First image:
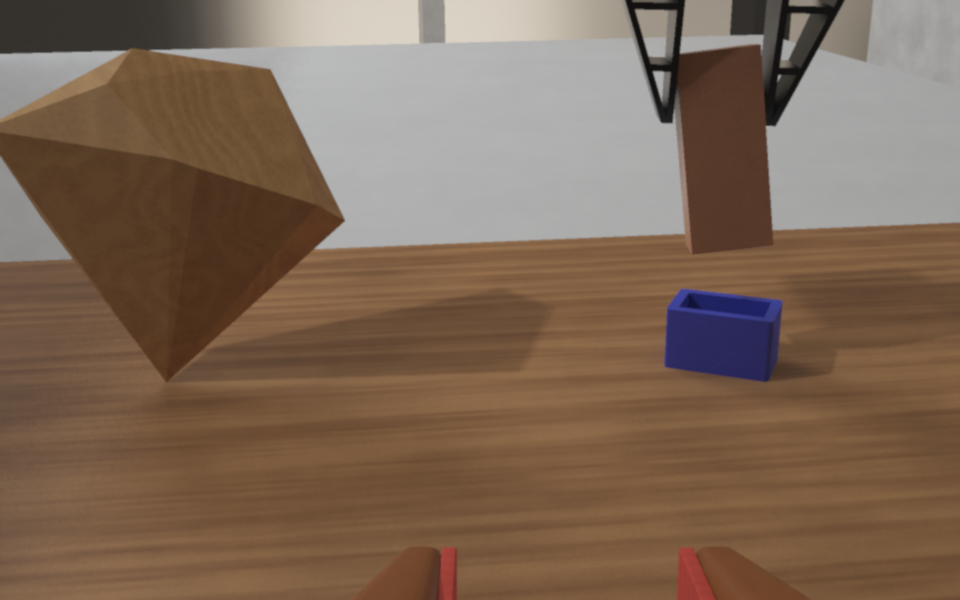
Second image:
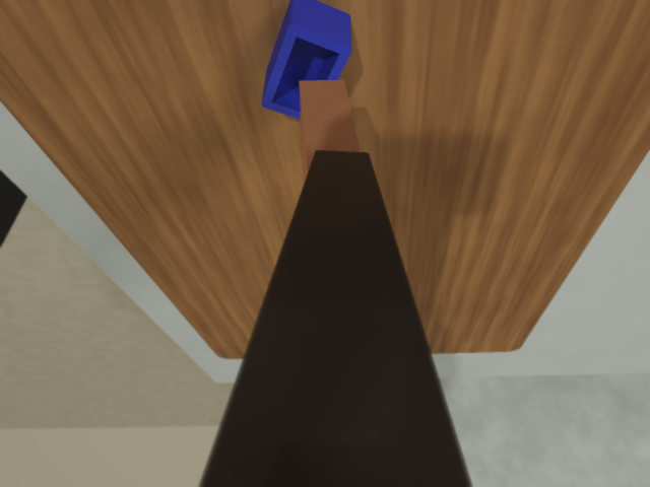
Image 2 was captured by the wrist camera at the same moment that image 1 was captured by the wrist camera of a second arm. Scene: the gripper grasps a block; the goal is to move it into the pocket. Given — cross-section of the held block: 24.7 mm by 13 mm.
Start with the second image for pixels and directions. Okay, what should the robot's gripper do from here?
Tilt the block's rear end 5.4° left and 7.0° away from the camera, pivoting on its tip. Turn it 20.9° clockwise, as seen from its rear end. Shift the block 6.1 mm left and 0.8 mm toward the camera. Then guide it straight in.
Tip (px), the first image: [728, 245]
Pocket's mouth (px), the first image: [725, 304]
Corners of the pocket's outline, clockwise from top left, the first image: [688, 292], [771, 302], [764, 317], [678, 306]
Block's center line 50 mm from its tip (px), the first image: [716, 83]
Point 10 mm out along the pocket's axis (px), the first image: [727, 274]
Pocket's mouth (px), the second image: [303, 79]
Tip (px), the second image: [321, 117]
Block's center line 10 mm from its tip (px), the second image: [323, 136]
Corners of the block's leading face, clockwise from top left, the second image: [299, 80], [344, 79], [340, 149], [301, 150]
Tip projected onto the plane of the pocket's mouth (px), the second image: [322, 82]
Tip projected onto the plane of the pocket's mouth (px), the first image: [725, 298]
